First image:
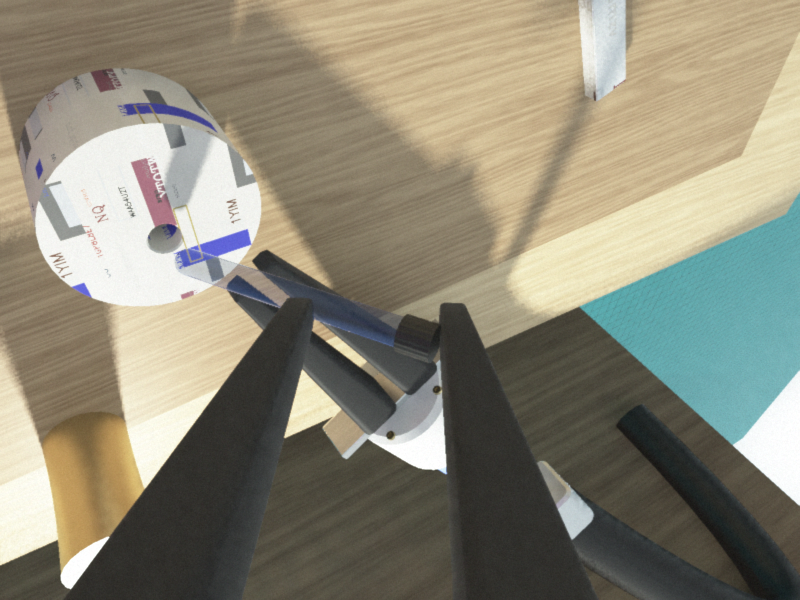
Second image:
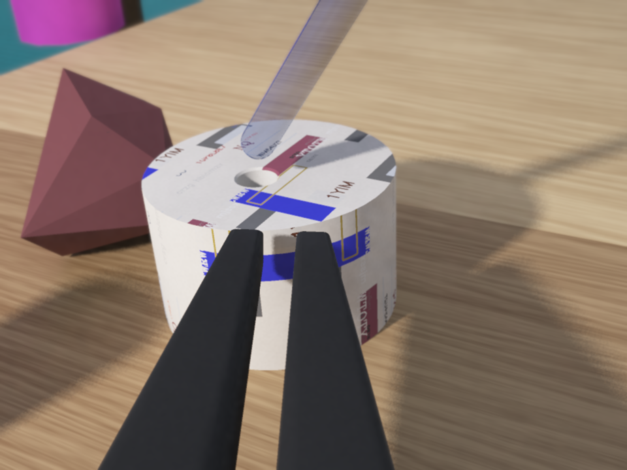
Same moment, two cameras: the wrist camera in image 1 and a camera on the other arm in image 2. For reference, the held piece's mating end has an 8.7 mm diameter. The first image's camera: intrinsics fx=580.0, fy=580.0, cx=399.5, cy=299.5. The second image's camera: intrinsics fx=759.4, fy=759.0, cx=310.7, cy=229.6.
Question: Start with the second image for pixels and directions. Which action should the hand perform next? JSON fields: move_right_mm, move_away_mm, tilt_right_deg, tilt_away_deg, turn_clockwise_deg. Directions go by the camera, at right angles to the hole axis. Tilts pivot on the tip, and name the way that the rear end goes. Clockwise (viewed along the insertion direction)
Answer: {"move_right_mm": 0.8, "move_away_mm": 3.1, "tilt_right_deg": -29, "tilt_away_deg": 20, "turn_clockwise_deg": 0}
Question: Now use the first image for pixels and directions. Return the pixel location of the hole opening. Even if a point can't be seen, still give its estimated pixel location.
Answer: (165, 238)
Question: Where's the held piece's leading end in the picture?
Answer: (178, 258)
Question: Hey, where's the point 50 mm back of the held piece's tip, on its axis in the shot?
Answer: (313, 303)
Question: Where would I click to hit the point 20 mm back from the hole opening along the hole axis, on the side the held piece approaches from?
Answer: (183, 275)
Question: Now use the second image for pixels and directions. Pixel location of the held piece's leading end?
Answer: (251, 153)
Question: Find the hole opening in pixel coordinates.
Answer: (256, 177)
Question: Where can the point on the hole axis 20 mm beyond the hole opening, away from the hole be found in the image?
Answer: (249, 103)
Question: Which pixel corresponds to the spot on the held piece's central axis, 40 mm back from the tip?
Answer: (327, 26)
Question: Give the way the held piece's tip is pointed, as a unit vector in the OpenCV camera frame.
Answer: [-0.46, 0.62, 0.64]
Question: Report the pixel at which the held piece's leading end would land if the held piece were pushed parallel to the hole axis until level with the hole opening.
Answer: (254, 182)
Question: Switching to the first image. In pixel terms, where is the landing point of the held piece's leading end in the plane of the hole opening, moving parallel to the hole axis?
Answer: (171, 244)
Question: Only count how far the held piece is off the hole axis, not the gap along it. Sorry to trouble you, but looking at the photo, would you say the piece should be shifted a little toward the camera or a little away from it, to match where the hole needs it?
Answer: toward
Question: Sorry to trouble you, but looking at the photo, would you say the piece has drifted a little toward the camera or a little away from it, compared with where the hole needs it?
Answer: away
